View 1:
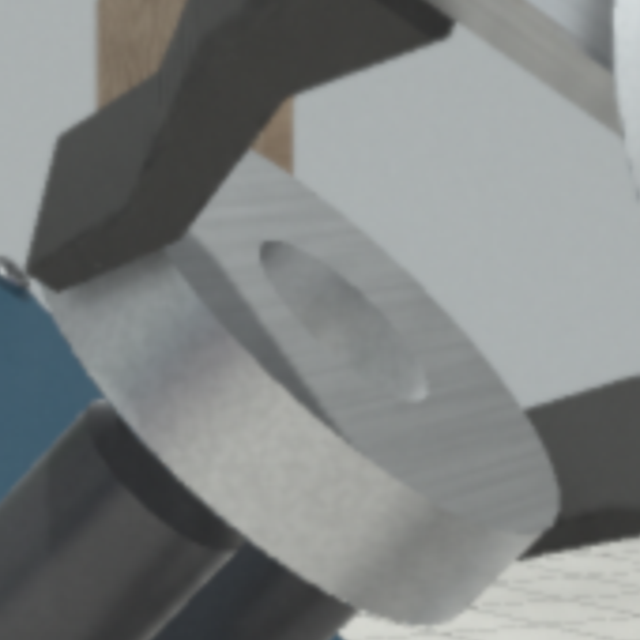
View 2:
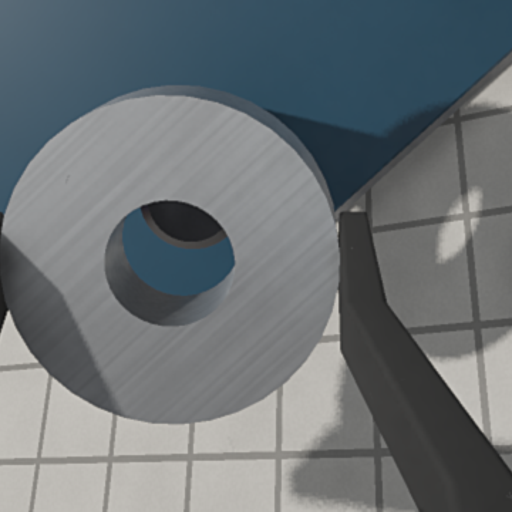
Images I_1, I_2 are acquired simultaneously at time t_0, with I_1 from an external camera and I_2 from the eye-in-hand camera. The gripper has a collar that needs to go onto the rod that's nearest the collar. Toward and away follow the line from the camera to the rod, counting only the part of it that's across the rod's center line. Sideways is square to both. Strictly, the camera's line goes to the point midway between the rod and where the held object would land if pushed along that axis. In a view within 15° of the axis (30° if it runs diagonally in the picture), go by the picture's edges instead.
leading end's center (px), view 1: [253, 414]
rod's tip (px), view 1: [179, 460]
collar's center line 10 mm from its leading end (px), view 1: [326, 337]
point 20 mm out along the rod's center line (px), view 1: [321, 309]
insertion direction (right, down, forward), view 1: [-0.62, 0.66, 0.42]
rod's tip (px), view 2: [190, 200]
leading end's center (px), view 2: [182, 238]
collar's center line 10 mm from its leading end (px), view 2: [172, 258]
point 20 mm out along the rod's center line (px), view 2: [171, 235]
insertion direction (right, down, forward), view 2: [0.00, -0.11, 0.99]
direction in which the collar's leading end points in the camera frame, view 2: [0.00, -0.11, 0.99]
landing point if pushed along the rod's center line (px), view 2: [190, 221]
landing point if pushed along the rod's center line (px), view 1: [186, 484]

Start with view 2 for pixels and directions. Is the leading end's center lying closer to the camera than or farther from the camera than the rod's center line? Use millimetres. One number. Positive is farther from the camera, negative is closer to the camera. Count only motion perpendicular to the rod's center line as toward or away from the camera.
4

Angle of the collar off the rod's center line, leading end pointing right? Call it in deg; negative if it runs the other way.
0

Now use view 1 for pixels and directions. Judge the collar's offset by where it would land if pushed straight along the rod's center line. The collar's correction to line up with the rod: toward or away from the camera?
Away
